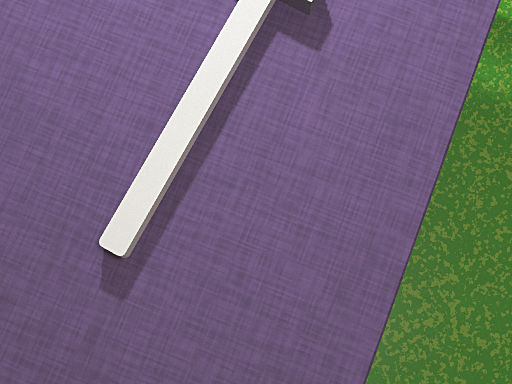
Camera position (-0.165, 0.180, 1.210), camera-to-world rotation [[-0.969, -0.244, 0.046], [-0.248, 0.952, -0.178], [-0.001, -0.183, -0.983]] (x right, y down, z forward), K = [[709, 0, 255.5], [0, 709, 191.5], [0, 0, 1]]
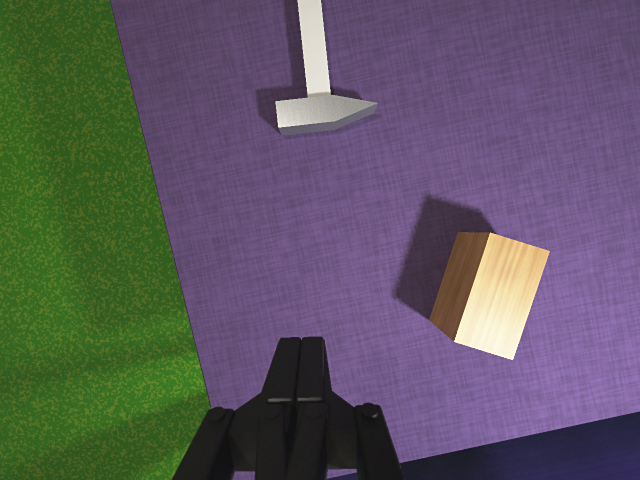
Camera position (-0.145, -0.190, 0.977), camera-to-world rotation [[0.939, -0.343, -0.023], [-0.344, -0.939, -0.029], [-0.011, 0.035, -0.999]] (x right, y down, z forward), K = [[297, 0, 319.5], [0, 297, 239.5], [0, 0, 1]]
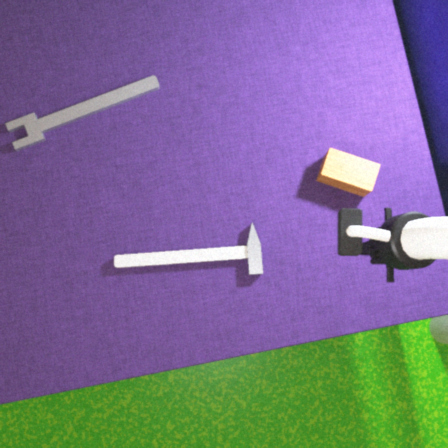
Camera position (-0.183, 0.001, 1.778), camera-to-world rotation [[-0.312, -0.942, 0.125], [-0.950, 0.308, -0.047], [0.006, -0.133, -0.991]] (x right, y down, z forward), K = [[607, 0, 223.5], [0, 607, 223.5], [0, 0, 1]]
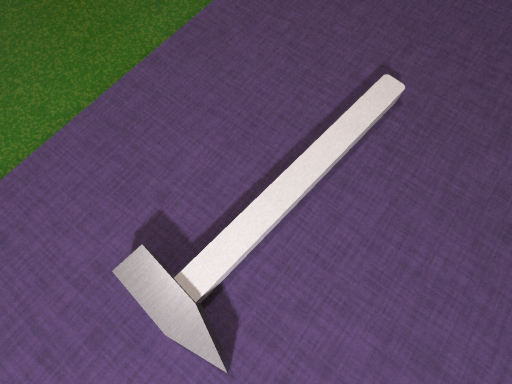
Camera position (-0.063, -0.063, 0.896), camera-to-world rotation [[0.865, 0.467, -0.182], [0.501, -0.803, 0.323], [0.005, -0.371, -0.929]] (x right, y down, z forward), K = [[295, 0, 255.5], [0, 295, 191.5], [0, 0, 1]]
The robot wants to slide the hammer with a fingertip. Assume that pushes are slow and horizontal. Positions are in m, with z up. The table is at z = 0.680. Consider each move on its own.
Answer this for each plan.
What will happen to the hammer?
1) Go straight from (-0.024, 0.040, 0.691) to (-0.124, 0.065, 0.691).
It slides, and turns counterclockwise by about 30° (seen from above).
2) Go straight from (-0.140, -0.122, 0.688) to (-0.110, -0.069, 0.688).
It slides along with almost no turn.
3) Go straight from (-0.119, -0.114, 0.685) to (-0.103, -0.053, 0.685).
It slides along with almost no turn.
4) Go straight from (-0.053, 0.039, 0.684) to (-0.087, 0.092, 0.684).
It slides, and turns counterclockwise by about 15° (seen from above).
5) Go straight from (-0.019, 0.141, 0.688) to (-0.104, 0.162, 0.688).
It slides, and turns counterclockwise by about 20° (seen from above).
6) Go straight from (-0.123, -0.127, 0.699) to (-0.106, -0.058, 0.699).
It slides along with almost no turn.
